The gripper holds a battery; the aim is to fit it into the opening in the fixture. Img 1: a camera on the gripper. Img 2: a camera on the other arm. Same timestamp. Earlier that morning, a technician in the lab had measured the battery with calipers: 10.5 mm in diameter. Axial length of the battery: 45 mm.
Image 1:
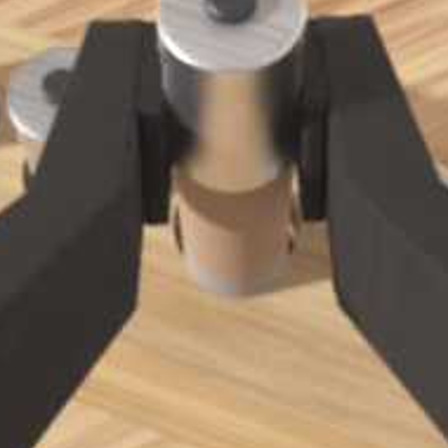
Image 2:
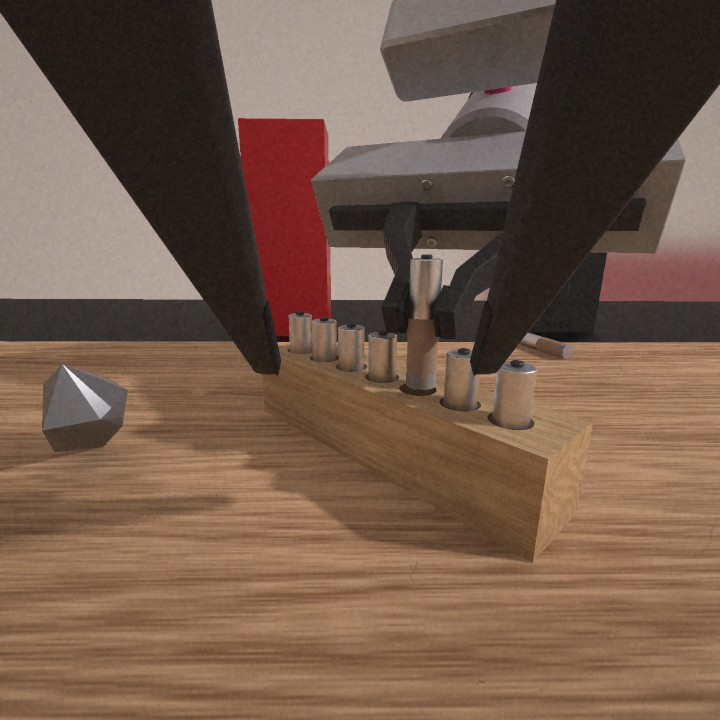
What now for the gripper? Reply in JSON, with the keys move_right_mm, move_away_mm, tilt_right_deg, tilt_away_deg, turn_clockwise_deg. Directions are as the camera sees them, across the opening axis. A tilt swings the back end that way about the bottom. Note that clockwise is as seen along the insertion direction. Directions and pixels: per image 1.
{"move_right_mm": 0.1, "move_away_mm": 3.2, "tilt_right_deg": 0, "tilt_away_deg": 0, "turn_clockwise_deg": 0}
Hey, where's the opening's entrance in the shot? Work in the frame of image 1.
(235, 222)
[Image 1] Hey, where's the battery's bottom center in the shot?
(235, 250)
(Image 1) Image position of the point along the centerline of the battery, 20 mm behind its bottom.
(234, 161)
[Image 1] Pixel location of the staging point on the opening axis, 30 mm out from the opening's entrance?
(232, 72)
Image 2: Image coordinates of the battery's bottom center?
(420, 385)
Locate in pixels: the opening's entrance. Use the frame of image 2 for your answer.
(417, 388)
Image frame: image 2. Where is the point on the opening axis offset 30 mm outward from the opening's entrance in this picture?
(421, 303)
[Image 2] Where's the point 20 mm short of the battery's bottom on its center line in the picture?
(423, 330)
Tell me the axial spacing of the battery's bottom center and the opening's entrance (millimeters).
0.1 mm
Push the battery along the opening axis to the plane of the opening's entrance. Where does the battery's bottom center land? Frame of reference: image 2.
(420, 386)
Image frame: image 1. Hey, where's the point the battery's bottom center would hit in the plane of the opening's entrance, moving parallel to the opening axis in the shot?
(235, 251)
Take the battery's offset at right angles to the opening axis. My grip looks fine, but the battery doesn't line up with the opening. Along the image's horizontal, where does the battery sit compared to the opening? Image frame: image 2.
To the right of it.
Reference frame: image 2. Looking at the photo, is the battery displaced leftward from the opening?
No
